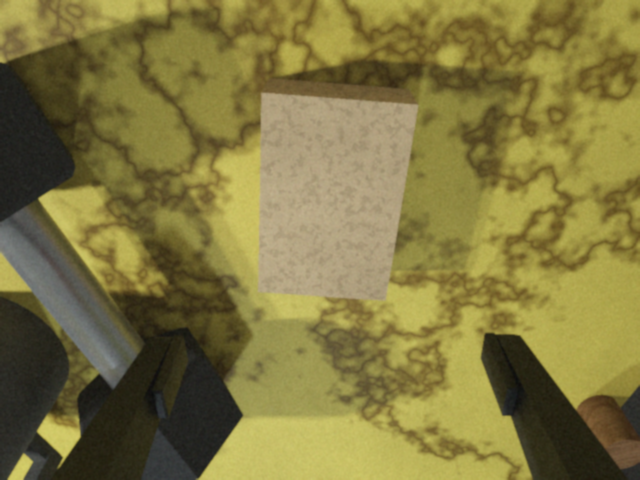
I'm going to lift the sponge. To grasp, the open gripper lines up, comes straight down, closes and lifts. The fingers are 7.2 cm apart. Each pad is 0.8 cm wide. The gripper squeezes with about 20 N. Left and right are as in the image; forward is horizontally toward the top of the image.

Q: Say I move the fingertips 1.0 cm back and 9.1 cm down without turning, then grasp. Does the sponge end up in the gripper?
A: No.

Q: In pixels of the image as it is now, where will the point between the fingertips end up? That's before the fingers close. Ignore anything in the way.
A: (331, 214)

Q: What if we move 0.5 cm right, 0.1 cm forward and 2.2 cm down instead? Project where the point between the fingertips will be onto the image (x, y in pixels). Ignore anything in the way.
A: (350, 290)

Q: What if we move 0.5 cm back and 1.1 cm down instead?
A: (332, 331)

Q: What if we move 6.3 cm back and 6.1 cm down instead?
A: (329, 366)

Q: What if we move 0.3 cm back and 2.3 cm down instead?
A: (331, 298)

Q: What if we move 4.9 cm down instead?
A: (331, 245)

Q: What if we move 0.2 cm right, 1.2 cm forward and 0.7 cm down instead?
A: (342, 289)

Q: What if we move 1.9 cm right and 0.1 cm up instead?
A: (411, 349)

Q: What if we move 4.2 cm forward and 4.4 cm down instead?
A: (333, 123)
